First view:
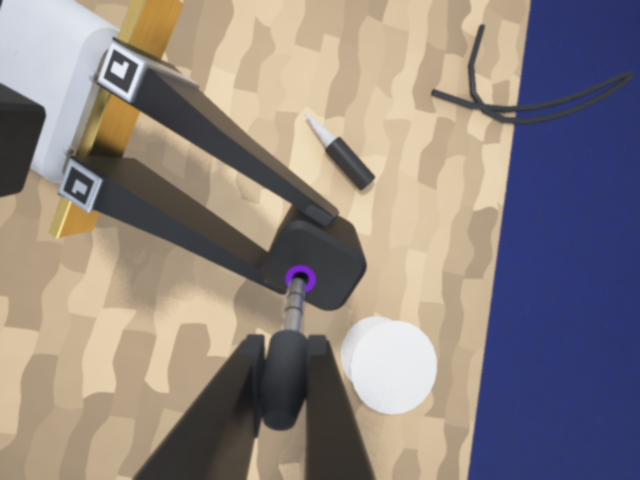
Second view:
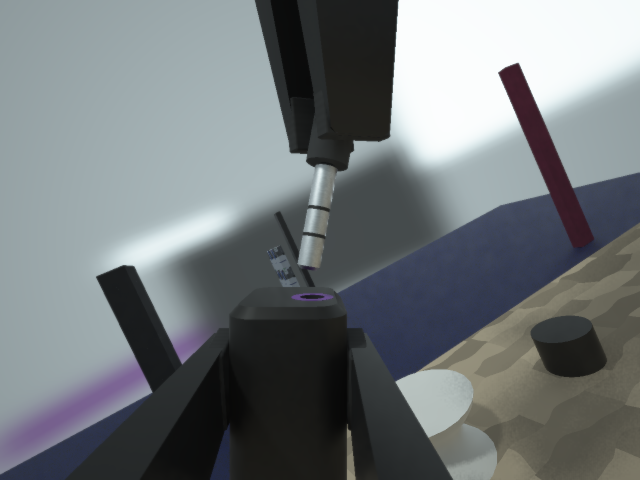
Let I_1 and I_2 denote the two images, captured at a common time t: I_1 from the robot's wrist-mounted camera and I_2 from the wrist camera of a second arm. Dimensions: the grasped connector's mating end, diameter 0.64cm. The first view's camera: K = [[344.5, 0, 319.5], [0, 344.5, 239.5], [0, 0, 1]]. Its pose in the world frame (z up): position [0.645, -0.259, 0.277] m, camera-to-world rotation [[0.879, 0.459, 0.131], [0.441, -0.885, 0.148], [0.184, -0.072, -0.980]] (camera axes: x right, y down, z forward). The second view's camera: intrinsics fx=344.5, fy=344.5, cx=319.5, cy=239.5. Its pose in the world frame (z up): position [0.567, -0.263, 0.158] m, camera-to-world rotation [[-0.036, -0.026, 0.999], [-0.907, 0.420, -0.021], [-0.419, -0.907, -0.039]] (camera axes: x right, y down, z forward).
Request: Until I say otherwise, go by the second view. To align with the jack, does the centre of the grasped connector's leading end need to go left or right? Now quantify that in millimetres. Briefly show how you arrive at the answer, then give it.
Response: Tip at x=308, y=269, jack at x=312, y=296
Gap along the axis ≈ 7.9 mm
Pushed straight in, it lands at x=308, y=297
Its miss has a component of 4.1 px left
Scale that way ≈ 3.58 px/mm
Offset = 4.1 / 3.58 = 1.1 mm
So: 1.1 mm right
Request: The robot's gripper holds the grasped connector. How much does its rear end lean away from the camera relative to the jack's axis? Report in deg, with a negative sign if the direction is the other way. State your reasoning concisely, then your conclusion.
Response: If it were straight, the grasped connector would be seen about 84° from end-on
It's seen about 89° from end-on
Its rear end leans 89 - 84 = 5° away from the camera, so its tip points toward the camera
So: 5
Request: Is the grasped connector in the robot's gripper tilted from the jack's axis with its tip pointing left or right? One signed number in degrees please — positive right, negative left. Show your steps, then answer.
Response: Tip at x=308, y=269
30 mm back along its center line: x=326, y=164
If it were straight, that would be at x=307, y=160
The difference has a component of 19.1 px right
At about 3.58 px/mm, that's 19.1 / 3.58 = 5.3 mm
Its rear end leans asin(5.3 / 30) = 10° that way, so its tip points left
So: -10
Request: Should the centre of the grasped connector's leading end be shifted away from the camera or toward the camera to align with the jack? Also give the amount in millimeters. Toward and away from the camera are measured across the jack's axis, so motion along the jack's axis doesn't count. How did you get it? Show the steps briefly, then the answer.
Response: The second view: tip at x=308, y=269, jack at x=312, y=296
The first view: tip at x=297, y=283, jack at x=300, y=279
Let g be the gap along the axis, d the offset away from the second view's camera, and s the offset to the right in the second view
s ≈ -1.1 mm
In the second view it looks 7.5 mm out along the axis: 0.98 g + 0.17 d = 7.5
In the first view it looks -1.0 mm across the axis (right is positive): 0.93 d - 0.36 s = -1.0
Solving: g = 7.9 mm, d = -1.5 mm
So: 1.5 mm away
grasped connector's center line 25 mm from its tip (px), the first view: x=290, y=332
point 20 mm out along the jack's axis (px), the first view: x=297, y=303
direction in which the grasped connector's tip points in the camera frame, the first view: [0.02, -0.49, 0.87]
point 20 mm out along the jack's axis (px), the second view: x=312, y=225
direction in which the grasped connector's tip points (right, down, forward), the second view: [-0.17, 0.98, -0.07]
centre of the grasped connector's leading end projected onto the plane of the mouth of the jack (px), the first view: x=298, y=275
